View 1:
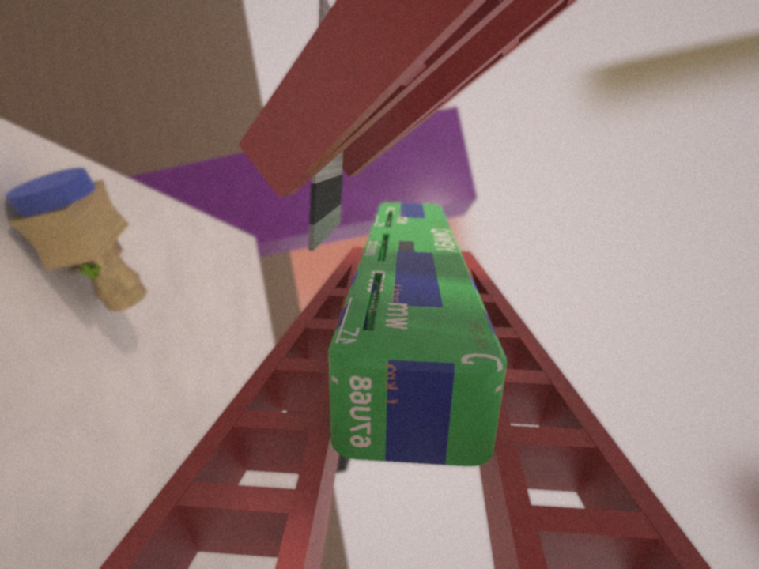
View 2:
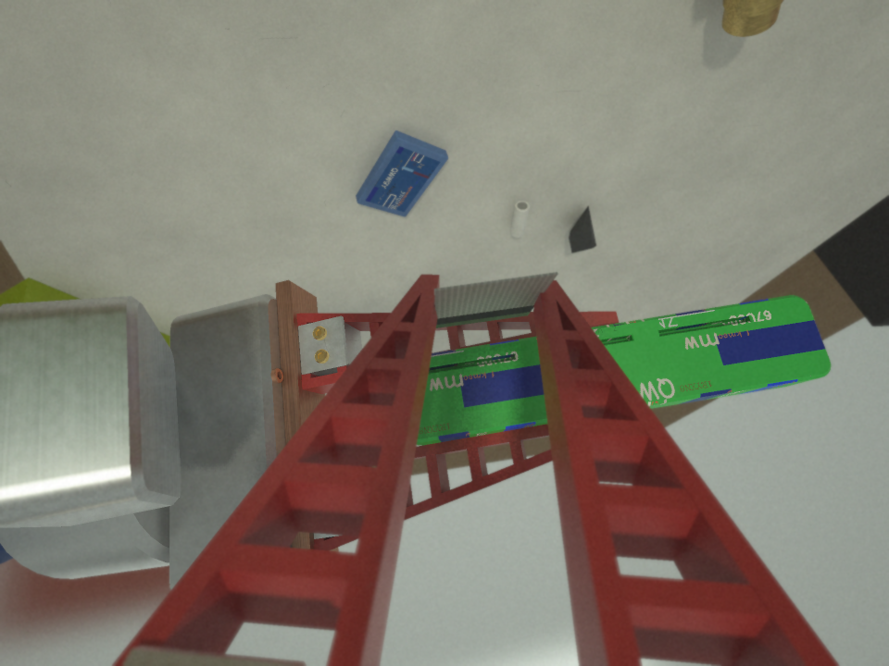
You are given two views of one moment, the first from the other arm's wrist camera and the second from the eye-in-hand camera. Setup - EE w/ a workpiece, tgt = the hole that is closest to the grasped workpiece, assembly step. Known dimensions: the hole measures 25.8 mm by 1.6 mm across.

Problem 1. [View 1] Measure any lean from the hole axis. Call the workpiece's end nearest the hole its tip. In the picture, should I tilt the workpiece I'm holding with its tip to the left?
No

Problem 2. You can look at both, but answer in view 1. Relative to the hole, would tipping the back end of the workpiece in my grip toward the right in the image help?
No

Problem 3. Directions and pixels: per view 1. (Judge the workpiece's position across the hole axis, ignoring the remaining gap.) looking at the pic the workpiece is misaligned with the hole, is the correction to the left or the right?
to the right

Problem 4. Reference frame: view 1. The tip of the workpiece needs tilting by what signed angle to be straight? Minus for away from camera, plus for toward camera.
-2.3°

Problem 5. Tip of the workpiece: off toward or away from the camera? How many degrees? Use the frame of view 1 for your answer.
Toward, 2.3°

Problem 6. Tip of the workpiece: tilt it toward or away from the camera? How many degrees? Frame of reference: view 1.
Away, 2.3°

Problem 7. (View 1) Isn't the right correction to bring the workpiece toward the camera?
Yes
